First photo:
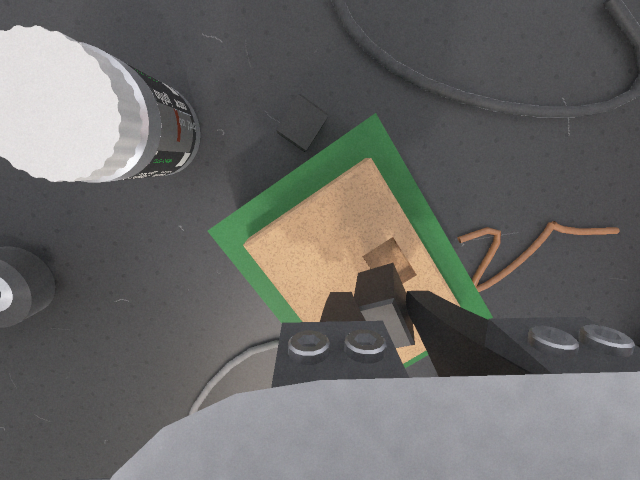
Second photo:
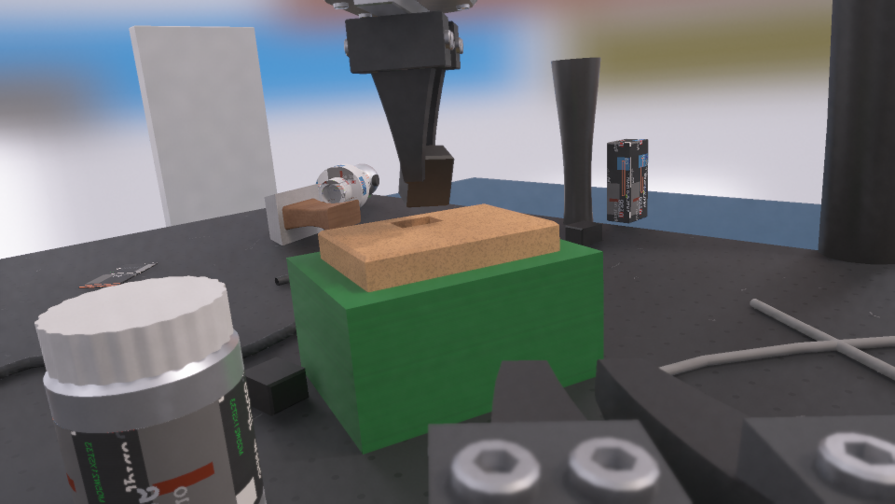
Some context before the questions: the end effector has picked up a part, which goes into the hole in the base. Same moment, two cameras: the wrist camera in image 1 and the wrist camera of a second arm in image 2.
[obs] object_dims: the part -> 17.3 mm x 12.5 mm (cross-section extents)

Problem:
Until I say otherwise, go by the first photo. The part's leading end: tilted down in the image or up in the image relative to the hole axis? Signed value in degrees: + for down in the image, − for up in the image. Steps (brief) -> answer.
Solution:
Leading end at [384, 286]
10 mm back along its center line: [384, 304]
If it were straight, that would be at [392, 299]
The difference has a component of 5.7 px down in the image
At about 2.91 px/mm, that's 5.7 / 2.91 = 2.0 mm
Its back end leans asin(2.0 / 10) = 12° that way, so its leading end points up in the image
Answer: -12

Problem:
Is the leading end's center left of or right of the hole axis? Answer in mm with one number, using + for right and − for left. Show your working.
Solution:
Leading end at [384, 286], hole at [389, 265]
Gap along the axis ≈ 9.3 mm
Pushed straight in, it lands at [378, 276]
Its miss has a component of 10.8 px left
Scale that way ≈ 2.65 px/mm
Offset = 10.8 / 2.65 = 4.1 mm
Answer: -4.1

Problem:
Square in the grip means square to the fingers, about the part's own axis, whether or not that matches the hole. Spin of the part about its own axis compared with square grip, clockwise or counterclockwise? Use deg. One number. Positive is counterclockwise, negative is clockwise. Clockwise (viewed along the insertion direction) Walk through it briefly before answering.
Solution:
Across its leading end, its midline runs from [370, 290] to [399, 282]
Square in the fingers, that would run from [369, 284] to [400, 288]
So it's rolled about 26° counterclockwise
Answer: 26

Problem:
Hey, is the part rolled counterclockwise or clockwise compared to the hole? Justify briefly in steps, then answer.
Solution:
Across its leading end, its midline runs from [370, 290] to [399, 282]
Matched to the hole, that would run from [371, 292] to [398, 280]
So it's rolled about 9° clockwise
Answer: clockwise

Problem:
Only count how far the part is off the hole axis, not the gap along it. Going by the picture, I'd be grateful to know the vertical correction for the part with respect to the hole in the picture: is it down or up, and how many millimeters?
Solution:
Up, 4.2 mm

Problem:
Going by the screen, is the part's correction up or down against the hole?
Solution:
The correction is up on the screen.
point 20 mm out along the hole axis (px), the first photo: [407, 288]
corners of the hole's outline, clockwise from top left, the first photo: [362, 256], [393, 236], [416, 275], [386, 293]
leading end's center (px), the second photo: [423, 200]
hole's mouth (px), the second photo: [416, 221]
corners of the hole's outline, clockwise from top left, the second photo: [389, 222], [429, 216], [443, 221], [402, 228]
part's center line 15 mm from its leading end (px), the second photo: [426, 165]
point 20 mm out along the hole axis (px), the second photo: [412, 172]
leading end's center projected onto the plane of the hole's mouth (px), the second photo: [425, 223]

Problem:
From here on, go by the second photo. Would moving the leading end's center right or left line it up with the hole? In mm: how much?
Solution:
3.4 mm left

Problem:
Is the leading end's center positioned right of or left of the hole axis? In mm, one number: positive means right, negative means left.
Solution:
3.4
